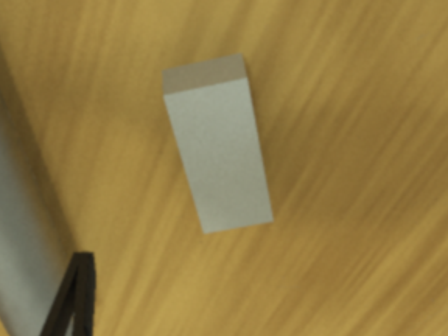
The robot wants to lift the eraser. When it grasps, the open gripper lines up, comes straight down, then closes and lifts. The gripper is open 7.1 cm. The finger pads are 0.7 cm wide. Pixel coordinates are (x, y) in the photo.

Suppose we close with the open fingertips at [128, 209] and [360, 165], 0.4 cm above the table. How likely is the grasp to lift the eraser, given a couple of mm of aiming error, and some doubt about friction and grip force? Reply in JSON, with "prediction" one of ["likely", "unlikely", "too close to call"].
{"prediction": "likely"}
